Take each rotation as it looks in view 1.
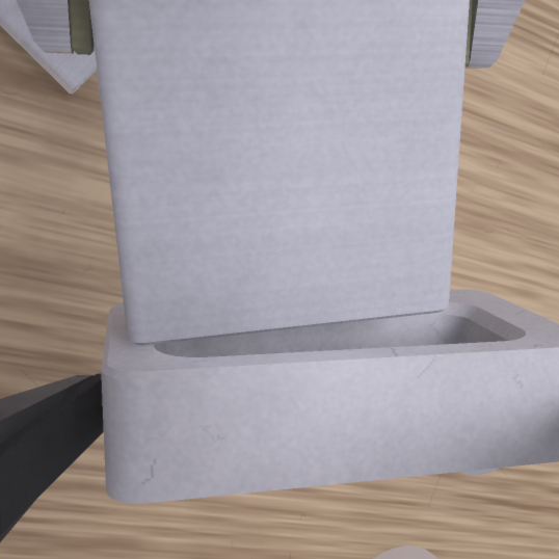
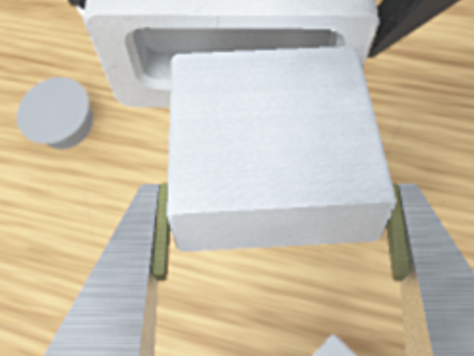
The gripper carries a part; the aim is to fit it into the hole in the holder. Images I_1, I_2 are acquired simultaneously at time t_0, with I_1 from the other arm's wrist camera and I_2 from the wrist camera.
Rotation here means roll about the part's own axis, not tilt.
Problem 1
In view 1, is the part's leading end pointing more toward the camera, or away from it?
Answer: Away
